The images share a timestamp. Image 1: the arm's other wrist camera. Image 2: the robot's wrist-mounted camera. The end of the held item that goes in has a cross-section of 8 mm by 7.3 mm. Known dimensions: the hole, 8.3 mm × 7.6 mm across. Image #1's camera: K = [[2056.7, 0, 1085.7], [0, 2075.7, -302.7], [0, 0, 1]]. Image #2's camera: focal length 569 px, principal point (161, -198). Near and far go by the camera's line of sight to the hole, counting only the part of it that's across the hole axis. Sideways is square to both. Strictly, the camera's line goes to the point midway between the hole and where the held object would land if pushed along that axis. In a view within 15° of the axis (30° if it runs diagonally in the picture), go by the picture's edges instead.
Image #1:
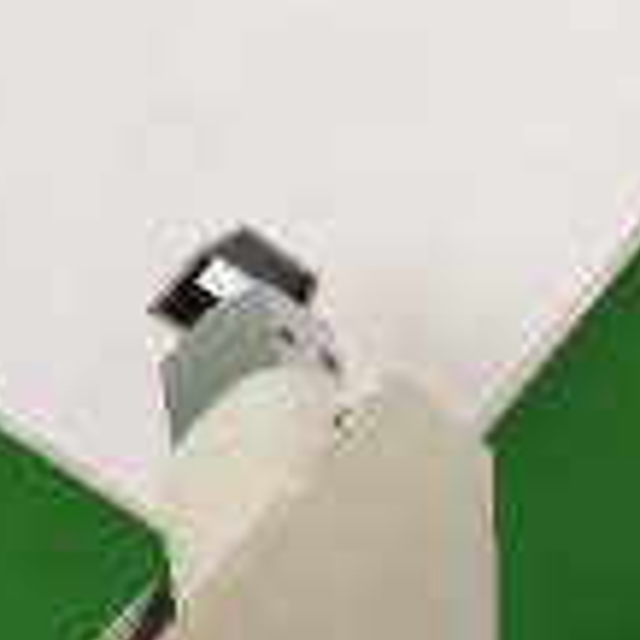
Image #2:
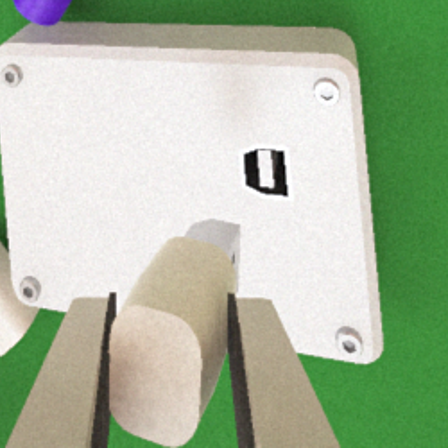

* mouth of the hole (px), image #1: (242, 299)
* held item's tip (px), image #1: (252, 345)
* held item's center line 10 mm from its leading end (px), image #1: (273, 438)
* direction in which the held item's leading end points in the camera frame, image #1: [-0.46, -0.28, 0.84]
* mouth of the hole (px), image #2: (265, 171)
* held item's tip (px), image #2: (215, 250)
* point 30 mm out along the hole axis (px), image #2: (241, 324)
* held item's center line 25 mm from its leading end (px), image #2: (165, 349)
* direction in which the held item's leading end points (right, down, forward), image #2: [0.30, 0.29, 0.91]
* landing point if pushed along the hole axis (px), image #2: (234, 168)
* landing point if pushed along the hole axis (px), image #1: (292, 239)
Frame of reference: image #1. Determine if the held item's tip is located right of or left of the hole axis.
right
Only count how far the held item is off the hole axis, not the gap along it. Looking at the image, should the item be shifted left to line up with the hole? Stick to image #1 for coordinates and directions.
Yes
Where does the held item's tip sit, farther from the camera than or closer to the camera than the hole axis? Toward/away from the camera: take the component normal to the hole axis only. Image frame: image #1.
closer
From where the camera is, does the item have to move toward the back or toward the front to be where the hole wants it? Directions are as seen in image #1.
back
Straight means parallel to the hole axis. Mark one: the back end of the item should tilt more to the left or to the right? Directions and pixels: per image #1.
left
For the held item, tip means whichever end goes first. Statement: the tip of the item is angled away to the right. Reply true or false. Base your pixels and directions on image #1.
false
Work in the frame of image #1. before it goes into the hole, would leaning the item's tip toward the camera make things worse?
yes
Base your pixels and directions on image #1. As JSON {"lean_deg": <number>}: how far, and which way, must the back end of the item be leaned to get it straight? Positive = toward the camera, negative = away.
{"lean_deg": 5}
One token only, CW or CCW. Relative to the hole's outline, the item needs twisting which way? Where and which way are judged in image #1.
CCW
